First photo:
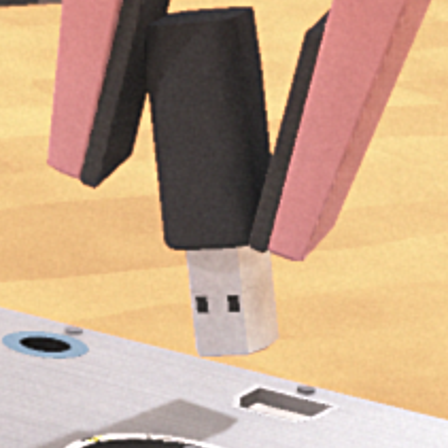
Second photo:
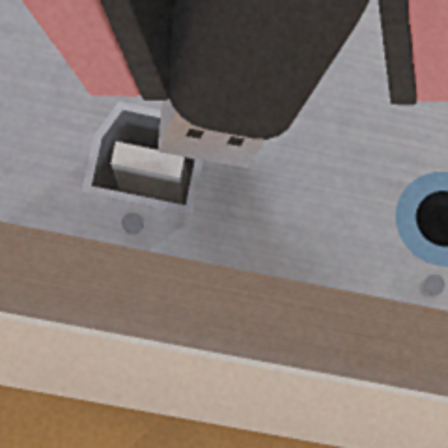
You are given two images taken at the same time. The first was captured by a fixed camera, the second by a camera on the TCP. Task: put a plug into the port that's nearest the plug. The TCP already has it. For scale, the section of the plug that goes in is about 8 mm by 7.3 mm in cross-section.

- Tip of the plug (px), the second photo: (205, 122)
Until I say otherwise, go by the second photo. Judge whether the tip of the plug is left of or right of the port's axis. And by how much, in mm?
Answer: Right, 5.7 mm
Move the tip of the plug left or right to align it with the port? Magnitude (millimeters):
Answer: Left, 5.7 mm
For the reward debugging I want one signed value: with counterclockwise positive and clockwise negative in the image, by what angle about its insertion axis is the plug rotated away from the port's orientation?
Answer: 7°
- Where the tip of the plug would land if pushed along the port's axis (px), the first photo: (227, 397)
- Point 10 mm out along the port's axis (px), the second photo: (136, 108)
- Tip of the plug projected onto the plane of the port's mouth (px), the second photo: (208, 148)
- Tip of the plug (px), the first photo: (233, 349)
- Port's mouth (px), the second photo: (147, 156)
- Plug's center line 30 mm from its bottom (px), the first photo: (204, 72)
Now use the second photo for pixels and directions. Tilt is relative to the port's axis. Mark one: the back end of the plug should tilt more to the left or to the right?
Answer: left
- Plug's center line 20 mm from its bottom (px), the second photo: (255, 21)
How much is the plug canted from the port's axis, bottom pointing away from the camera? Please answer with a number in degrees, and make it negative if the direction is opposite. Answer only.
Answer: 4
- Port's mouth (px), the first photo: (280, 405)
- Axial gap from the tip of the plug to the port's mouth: 5.5 mm
